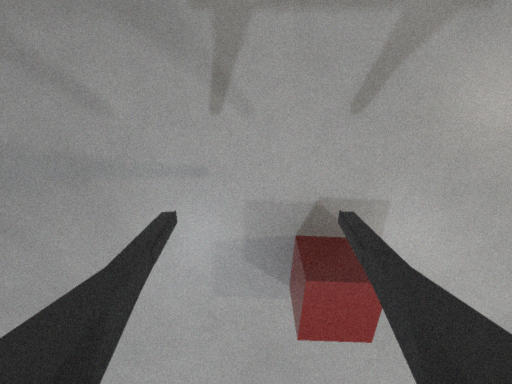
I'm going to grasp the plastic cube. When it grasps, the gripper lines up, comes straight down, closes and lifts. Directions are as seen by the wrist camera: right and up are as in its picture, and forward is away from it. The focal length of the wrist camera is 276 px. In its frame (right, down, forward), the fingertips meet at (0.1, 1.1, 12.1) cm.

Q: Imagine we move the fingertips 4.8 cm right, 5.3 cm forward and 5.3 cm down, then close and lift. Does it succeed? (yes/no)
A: yes

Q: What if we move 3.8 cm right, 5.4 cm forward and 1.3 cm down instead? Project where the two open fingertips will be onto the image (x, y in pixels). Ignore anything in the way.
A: (260, 230) and (372, 229)
